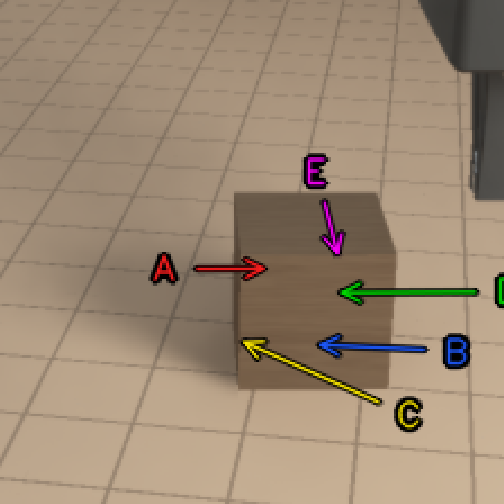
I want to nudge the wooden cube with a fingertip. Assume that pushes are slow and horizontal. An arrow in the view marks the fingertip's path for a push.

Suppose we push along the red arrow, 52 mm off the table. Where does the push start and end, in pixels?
From (196, 269) to (263, 268)

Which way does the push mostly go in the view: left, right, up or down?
right

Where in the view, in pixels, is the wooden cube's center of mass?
(309, 288)

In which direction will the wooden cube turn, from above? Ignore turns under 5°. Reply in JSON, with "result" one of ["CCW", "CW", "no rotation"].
{"result": "CCW"}
